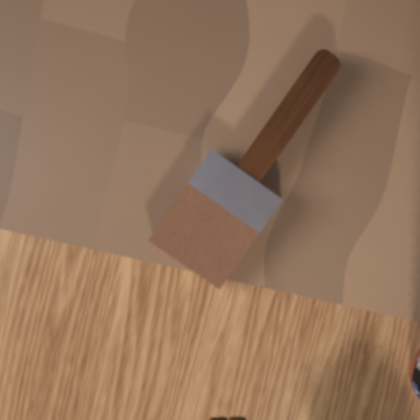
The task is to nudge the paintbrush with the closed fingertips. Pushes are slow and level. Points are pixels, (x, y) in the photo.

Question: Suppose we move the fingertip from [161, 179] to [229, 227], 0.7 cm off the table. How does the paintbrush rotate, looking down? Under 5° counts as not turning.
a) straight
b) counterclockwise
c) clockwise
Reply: b
